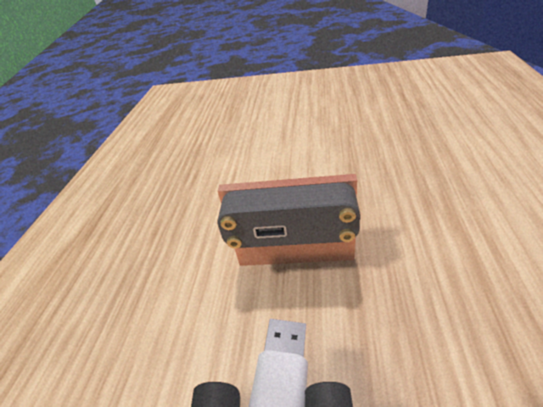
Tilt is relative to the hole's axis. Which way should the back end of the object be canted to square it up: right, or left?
It should be canted right.

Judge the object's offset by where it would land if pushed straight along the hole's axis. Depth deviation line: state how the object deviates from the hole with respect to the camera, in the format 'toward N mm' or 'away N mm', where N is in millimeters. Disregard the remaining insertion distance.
toward 2.9 mm

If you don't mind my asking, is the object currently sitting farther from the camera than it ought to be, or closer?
closer

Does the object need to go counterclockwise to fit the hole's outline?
Yes

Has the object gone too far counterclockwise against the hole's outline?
No

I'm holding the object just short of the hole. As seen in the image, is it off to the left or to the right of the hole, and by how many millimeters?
To the right, 7.8 mm

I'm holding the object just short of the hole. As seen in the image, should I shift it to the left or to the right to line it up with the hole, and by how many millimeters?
To the left, 7.8 mm

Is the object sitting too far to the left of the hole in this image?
No

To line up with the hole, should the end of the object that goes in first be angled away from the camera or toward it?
toward
